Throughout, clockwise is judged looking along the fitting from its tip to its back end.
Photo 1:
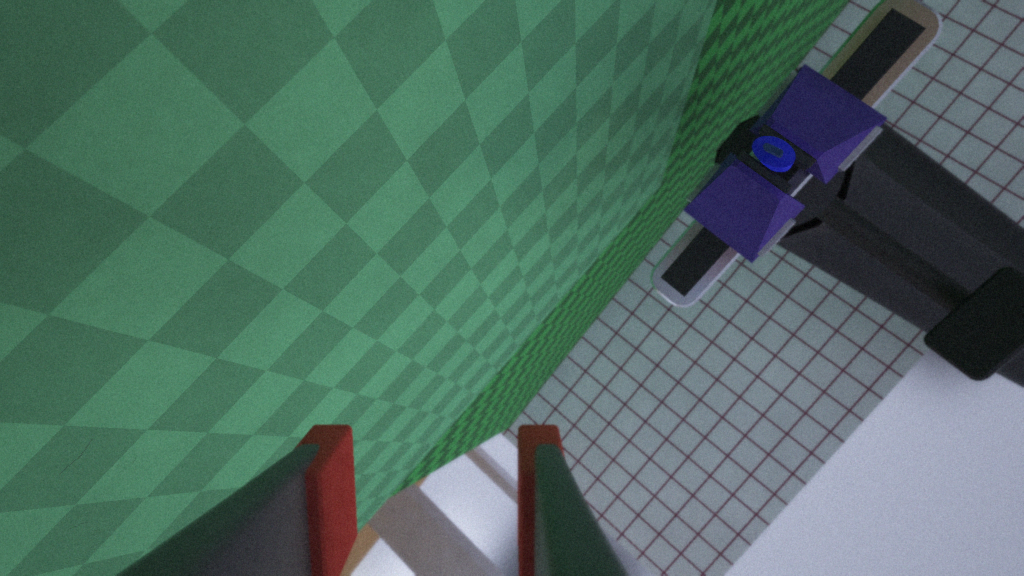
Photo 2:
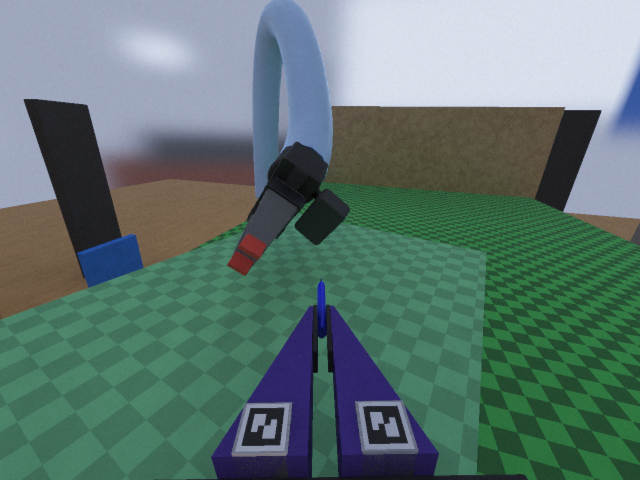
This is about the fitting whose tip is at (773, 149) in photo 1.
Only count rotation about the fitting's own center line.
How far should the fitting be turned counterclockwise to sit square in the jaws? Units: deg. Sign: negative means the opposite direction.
-8
